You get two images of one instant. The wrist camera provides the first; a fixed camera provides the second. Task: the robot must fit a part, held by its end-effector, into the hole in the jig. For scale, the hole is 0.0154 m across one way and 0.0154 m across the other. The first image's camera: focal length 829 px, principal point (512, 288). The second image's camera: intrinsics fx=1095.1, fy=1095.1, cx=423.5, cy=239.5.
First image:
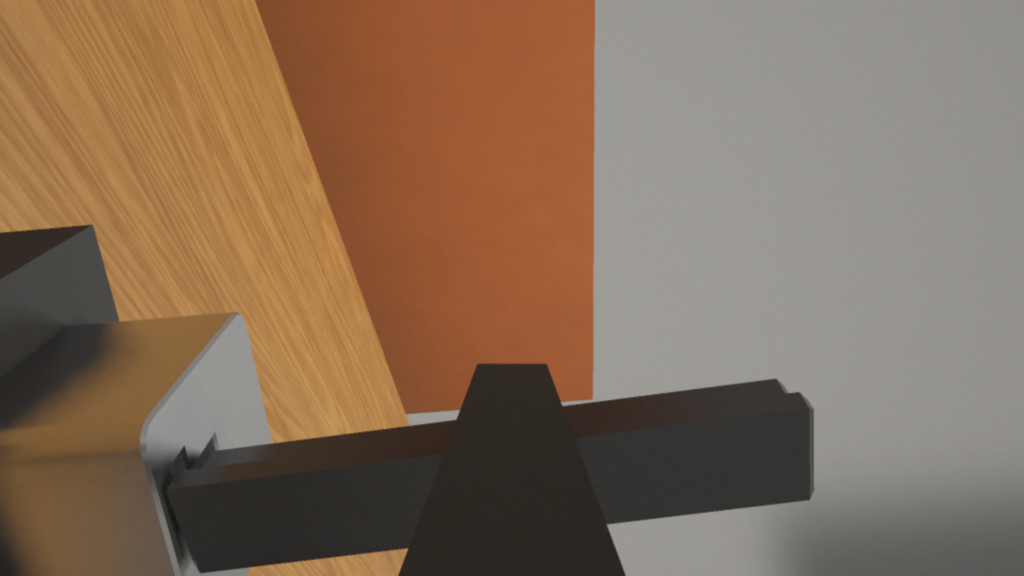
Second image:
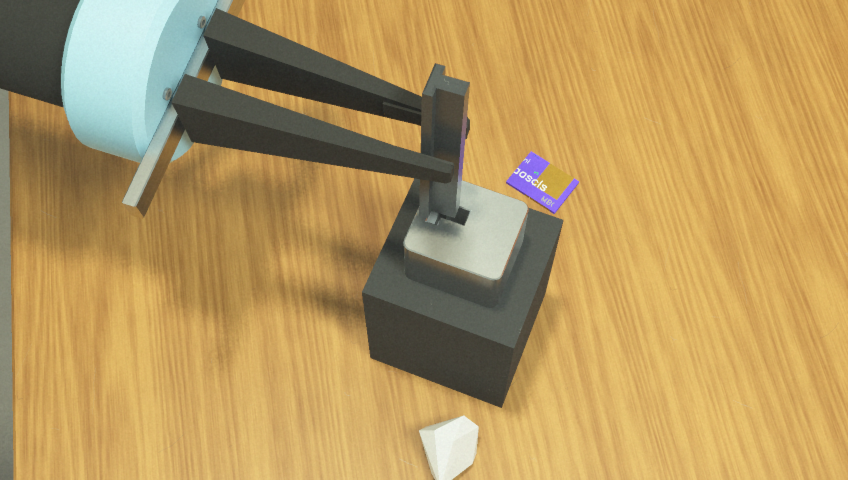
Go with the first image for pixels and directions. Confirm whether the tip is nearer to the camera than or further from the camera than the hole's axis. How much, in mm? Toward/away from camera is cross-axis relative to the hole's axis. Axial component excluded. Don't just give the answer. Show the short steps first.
The first image: tip at (196, 499), hole at (202, 483)
The second image: tip at (440, 207), hole at (449, 211)
Let g be the gap along the axis, d the offset away from the first image's camera, and s the offset downward in the first image
s ≈ 2.2 mm
In the first image it looks -0.9 mm out along the axis: 0.92 g + 0.39 d = -0.9
In the second image it looks 1.5 mm out along the axis: 0.47 g - 0.69 d - 0.55 s = 1.5
Solving: g = 0.5 mm, d = -3.6 mm
Answer: 3.6 mm nearer
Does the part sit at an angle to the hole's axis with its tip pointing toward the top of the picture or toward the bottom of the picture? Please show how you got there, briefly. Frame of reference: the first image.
Tip at (196, 499)
50 mm back along its center line: (538, 456)
If it were straight, that would be at (541, 473)
The difference has a component of 16.6 px toward the top of the picture
At about 7.2 px/mm, that's 16.6 / 7.2 = 2.3 mm
Its tail end leans asin(2.3 / 50) = 3° that way, so its tip points toward the bottom of the picture
Answer: Down
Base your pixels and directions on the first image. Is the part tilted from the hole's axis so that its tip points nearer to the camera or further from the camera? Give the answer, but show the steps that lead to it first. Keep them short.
If it were straight, the part would be seen about 67° from end-on
It's seen about 65° from end-on
Its tail end leans 67 - 65 = 2° nearer to the camera, so its tip points further from the camera
Answer: Further
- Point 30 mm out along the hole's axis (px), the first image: (402, 468)
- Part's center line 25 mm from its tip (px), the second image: (442, 175)
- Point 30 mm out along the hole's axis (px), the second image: (451, 176)
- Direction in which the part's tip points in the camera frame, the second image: [-0.02, 0.49, 0.87]
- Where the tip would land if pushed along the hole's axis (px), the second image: (440, 208)
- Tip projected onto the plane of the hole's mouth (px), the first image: (192, 499)
